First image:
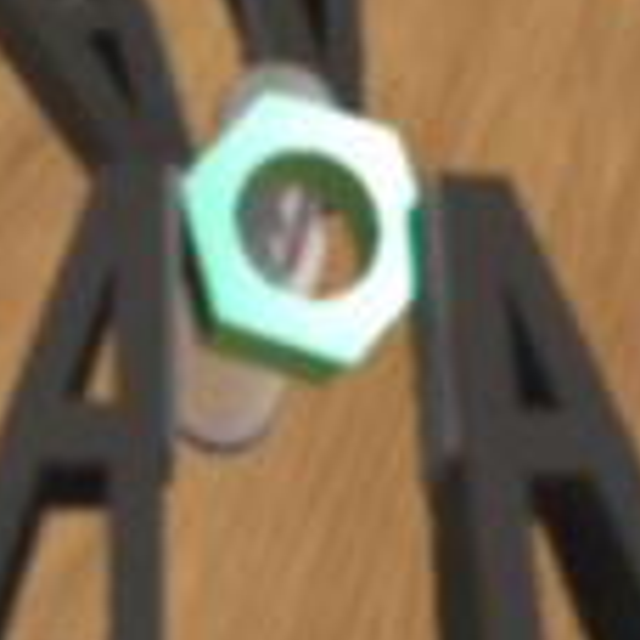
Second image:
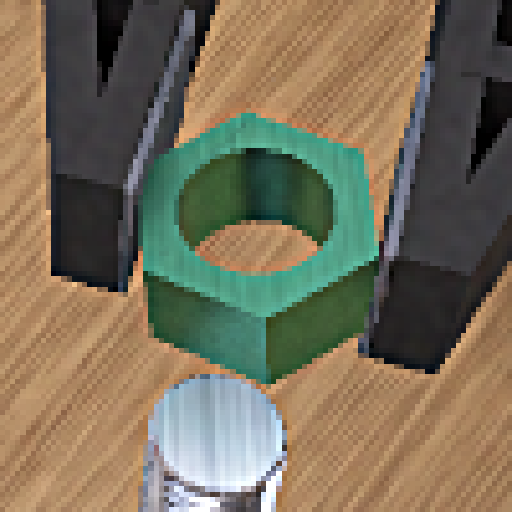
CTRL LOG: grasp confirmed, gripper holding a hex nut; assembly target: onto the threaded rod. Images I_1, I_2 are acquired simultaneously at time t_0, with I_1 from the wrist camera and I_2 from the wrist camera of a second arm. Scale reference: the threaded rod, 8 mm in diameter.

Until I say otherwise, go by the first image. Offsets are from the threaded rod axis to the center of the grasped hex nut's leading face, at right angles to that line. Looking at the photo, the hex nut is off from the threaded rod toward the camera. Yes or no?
Yes
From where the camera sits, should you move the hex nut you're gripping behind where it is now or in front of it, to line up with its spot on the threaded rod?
Behind
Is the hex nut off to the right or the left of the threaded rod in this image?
The right
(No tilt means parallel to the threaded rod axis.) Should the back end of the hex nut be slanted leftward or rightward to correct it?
It should be slanted leftward.
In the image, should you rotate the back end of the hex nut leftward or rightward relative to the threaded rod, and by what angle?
Leftward, 7°
